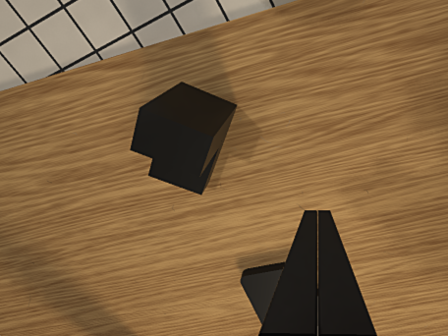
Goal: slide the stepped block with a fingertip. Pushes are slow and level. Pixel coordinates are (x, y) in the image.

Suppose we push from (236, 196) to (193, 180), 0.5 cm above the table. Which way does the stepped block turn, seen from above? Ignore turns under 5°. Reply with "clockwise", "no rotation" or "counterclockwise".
clockwise
